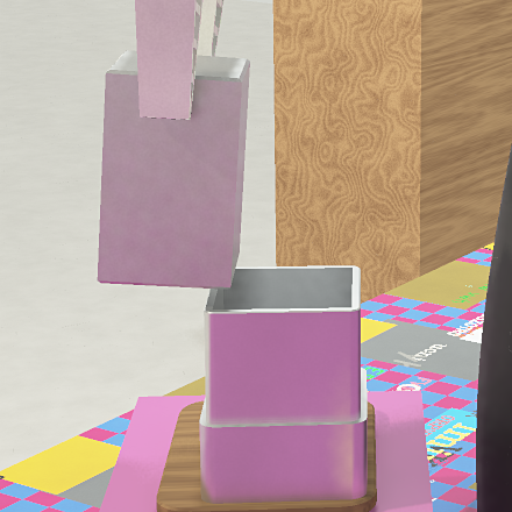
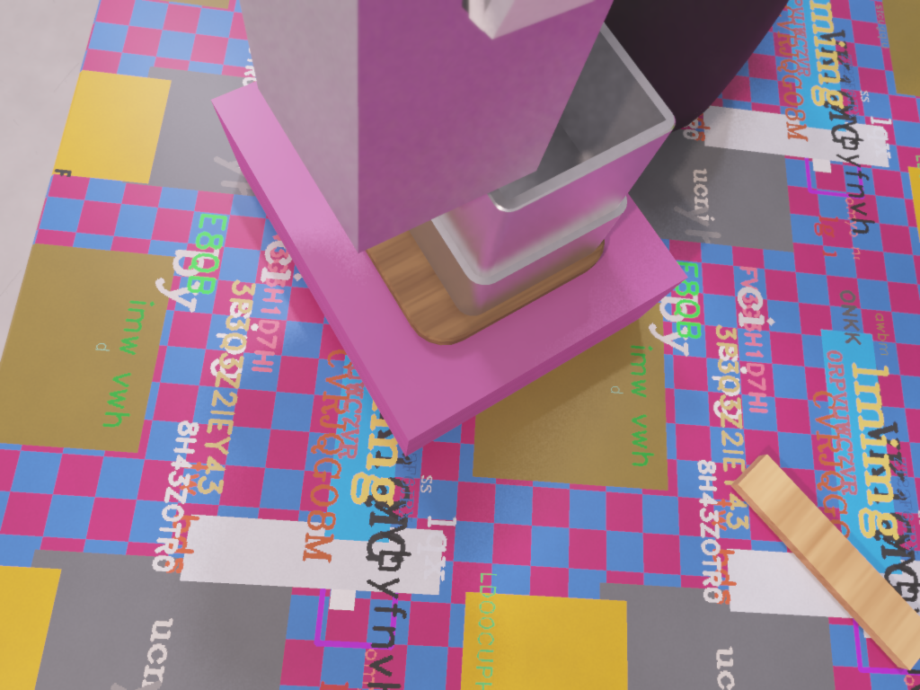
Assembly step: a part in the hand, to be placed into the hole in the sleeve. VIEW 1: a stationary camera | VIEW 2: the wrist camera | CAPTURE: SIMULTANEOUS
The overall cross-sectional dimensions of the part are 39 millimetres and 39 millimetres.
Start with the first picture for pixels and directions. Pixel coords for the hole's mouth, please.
(285, 287)
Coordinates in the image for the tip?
(171, 269)
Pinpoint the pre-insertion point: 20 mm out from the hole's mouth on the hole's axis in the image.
(284, 226)
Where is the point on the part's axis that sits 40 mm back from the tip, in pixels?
(177, 143)
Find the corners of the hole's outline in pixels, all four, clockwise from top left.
(223, 269), (352, 267), (351, 307), (212, 309)
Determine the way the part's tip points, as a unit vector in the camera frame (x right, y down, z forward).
[-0.09, 0.98, 0.18]
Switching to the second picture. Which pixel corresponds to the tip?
(398, 133)
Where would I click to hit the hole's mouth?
(536, 83)
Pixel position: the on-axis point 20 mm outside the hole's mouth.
(559, 11)
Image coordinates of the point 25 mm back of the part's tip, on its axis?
(408, 32)
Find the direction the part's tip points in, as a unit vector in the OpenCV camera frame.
[-0.15, 0.32, 0.94]
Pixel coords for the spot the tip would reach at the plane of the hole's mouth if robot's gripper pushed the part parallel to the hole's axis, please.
(398, 153)
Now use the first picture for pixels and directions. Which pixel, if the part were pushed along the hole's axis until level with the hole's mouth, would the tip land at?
(171, 290)
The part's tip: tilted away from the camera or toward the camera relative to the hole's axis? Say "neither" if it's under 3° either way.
neither
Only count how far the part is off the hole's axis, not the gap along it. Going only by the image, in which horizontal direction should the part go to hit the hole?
Rightward
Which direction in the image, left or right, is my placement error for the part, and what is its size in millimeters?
Left, 34.8 mm
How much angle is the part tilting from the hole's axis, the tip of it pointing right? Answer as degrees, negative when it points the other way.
-3.9
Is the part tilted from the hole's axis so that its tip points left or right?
Left
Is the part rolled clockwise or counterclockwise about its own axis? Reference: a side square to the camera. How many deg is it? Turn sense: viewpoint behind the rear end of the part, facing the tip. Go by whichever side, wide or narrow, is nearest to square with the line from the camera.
Clockwise, 5.2°
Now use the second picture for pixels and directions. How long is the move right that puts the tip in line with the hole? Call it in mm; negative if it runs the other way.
25.7
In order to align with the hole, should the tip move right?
Yes
